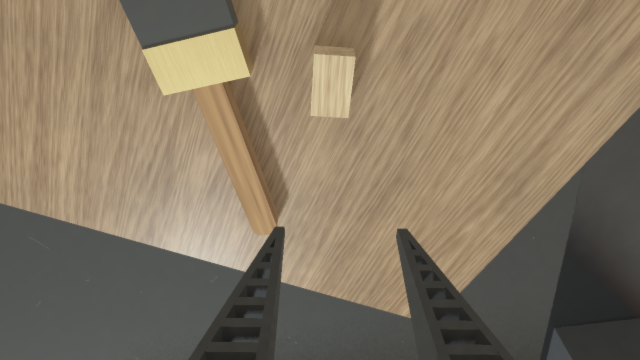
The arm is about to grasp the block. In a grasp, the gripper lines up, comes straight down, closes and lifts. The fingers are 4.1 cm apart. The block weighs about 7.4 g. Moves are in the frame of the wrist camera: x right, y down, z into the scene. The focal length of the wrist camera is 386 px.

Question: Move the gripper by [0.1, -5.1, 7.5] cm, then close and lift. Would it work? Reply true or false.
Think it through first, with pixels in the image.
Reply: Open fingertips: [299, 121] and [372, 122]
Their height above the table: 2.4 cm
Way in: clear.
Between the pads: nothing. They close 0.8 cm short of it.
Answer: false

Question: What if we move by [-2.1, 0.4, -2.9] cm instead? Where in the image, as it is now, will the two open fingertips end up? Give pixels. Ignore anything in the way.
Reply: [204, 258] and [345, 260]
